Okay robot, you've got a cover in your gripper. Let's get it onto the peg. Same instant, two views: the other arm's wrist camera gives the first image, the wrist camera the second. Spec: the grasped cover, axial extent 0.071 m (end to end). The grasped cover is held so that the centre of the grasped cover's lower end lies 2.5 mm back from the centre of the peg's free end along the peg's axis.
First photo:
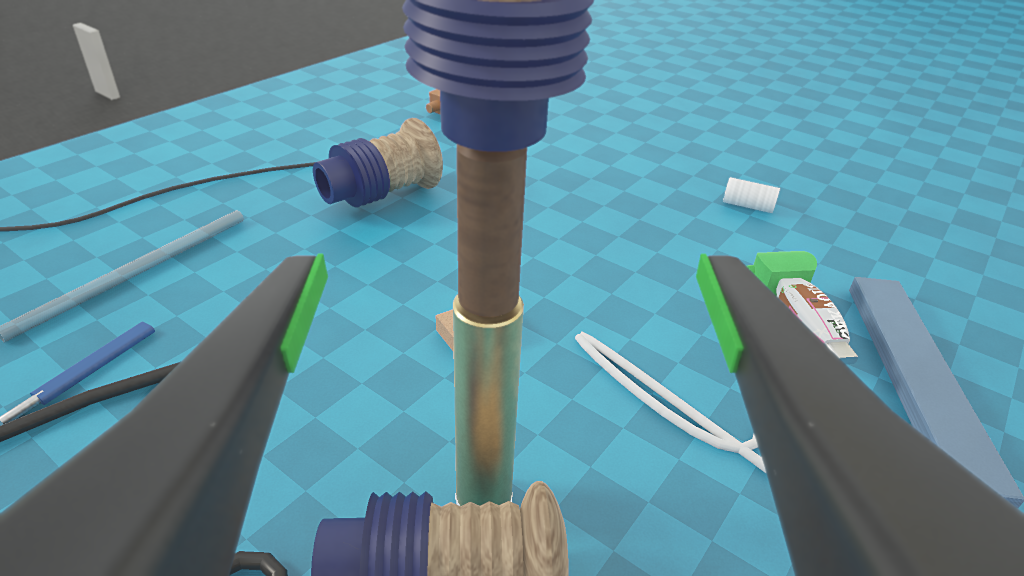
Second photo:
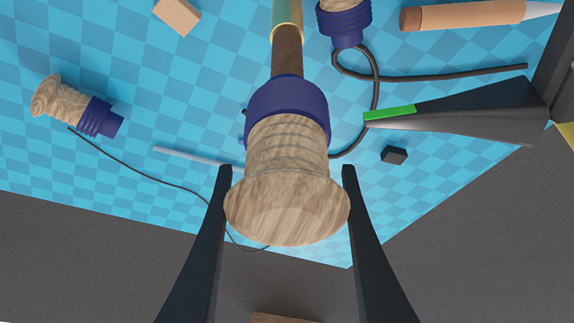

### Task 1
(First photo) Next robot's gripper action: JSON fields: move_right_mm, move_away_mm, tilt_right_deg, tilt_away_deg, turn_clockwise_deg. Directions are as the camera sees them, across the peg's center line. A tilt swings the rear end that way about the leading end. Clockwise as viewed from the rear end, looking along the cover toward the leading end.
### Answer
{"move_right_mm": -0.3, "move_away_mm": 0.2, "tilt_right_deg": 0, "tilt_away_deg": 0, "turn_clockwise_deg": 0}
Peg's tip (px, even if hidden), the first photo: (492, 138)
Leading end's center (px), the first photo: (493, 129)
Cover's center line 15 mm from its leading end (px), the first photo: (495, 63)
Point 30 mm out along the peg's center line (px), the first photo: (495, 2)
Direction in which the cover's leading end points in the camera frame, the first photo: [-0.04, 0.80, 0.60]
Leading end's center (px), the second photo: (287, 95)
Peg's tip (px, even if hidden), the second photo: (287, 92)
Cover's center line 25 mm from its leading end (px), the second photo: (287, 132)
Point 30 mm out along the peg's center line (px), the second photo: (286, 137)
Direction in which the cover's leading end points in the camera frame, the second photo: [0.00, -0.75, 0.67]
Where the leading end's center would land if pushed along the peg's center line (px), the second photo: (287, 92)
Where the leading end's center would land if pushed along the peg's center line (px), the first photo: (493, 139)
